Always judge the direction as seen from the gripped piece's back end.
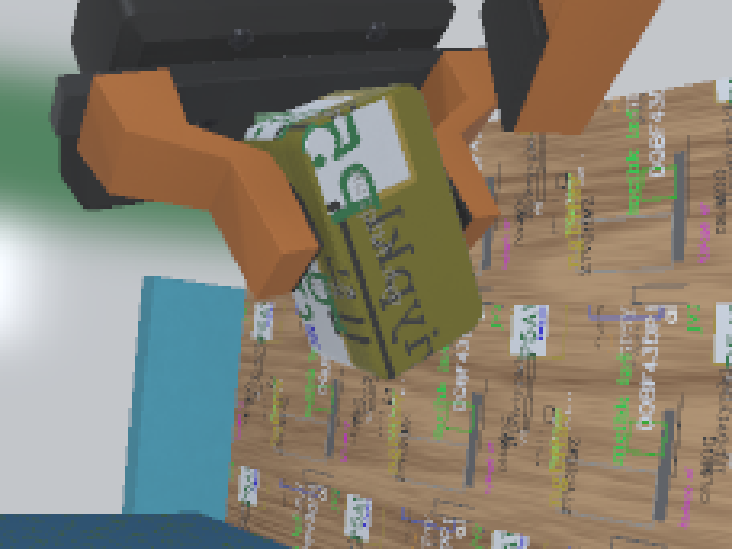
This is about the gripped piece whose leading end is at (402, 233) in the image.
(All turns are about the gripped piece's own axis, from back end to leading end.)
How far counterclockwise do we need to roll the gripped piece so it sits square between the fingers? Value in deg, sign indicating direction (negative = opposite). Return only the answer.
15

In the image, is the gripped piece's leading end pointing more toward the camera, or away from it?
Toward

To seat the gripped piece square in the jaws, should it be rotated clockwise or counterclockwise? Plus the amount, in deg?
Counterclockwise, 15°
